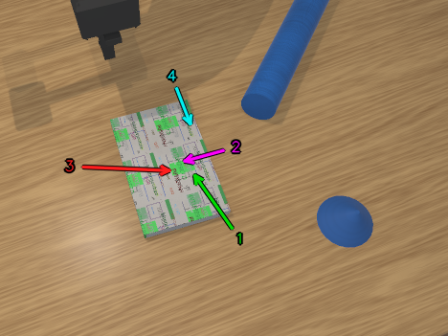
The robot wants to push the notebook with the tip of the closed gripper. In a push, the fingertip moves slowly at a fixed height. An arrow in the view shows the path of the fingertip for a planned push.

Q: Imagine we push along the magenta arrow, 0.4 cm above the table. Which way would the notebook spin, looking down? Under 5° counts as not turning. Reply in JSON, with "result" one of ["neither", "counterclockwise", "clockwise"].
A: {"result": "neither"}
